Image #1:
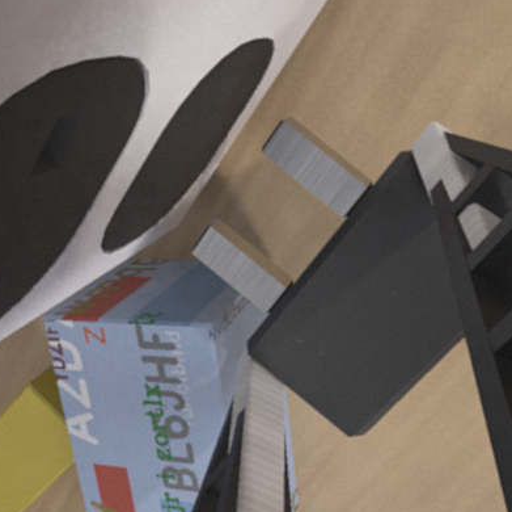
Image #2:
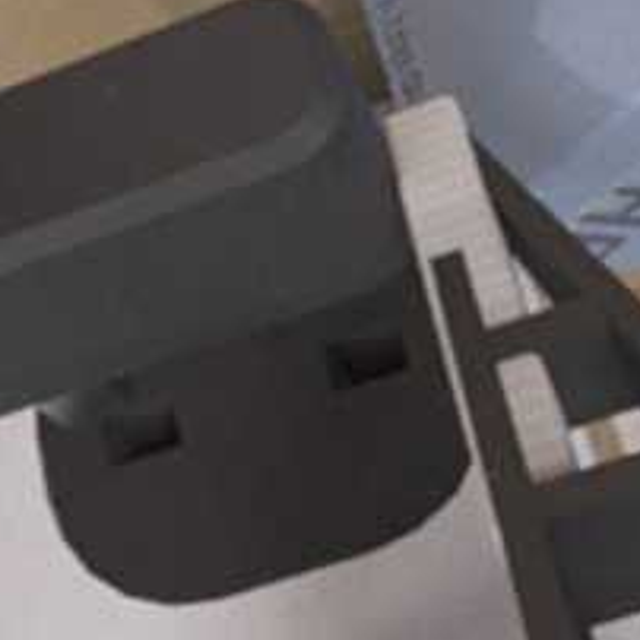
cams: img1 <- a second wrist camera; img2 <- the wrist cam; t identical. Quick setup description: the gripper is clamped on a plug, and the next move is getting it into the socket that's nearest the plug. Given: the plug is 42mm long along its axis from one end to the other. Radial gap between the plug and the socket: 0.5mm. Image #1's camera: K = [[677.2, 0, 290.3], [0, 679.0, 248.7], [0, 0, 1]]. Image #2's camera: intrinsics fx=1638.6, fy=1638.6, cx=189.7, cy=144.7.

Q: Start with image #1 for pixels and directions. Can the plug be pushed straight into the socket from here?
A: Yes. It's lined up and straight, so guide it straight in.
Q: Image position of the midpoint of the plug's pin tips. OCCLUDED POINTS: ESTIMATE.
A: [237, 185]
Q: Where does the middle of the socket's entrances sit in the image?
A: [190, 149]
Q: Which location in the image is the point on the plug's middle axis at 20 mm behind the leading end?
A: [333, 263]
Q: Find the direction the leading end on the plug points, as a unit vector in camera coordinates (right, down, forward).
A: [-0.78, -0.63, 0.03]
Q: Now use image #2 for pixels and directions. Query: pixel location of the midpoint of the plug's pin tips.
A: [215, 359]
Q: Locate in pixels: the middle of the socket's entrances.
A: [251, 394]
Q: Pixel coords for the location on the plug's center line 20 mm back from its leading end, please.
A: [133, 278]
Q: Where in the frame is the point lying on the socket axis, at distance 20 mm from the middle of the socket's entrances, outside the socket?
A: [177, 323]
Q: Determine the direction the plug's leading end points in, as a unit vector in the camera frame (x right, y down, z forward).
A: [0.33, 0.42, 0.85]
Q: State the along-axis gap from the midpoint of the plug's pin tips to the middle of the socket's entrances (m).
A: 0.0097
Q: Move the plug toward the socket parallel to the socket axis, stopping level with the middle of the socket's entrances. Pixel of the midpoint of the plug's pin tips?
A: [249, 392]
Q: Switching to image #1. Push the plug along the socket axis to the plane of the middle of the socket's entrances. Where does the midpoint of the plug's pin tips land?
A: [191, 148]
